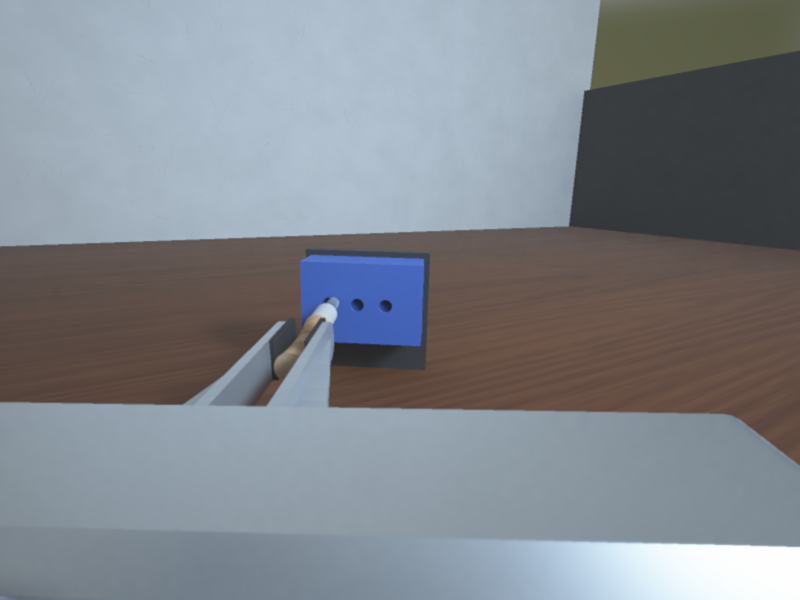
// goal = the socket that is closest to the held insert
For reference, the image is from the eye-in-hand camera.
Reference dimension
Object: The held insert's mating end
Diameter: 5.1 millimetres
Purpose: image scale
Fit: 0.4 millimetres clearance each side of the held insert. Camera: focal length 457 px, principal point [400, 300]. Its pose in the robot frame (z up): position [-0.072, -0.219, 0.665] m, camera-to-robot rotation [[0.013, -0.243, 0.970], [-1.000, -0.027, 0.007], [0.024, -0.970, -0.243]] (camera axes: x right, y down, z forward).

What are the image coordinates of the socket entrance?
[329, 304]
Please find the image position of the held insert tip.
[333, 302]
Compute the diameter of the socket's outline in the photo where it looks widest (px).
13 px
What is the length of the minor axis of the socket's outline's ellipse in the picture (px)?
12 px
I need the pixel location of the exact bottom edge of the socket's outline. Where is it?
[329, 310]
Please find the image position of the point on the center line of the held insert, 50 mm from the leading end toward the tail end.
[306, 343]
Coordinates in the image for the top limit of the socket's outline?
[328, 297]
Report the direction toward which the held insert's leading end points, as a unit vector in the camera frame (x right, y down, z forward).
[0.04, -0.27, 0.96]
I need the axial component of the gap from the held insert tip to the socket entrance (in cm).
0.1 cm
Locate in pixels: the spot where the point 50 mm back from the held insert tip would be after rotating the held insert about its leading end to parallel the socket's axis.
[302, 339]
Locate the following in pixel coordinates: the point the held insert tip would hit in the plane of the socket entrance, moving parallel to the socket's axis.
[334, 302]
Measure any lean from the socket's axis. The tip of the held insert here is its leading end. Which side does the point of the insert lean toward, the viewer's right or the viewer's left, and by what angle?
The viewer's left, 2°
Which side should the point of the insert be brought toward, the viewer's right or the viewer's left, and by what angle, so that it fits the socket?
The viewer's right, 2°
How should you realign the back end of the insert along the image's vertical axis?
Tilt it up
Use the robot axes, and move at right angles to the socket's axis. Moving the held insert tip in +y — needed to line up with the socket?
Yes
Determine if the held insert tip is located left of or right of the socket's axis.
Right
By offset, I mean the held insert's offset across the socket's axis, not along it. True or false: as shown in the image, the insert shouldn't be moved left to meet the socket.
False
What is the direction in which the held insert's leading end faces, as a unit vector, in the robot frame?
[1.00, -0.03, 0.03]
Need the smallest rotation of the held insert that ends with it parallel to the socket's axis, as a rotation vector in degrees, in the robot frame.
[0, 2, -2]
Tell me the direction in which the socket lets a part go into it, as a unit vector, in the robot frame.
[1.00, -0.06, 0.00]
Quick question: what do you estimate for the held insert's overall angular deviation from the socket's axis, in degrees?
2°
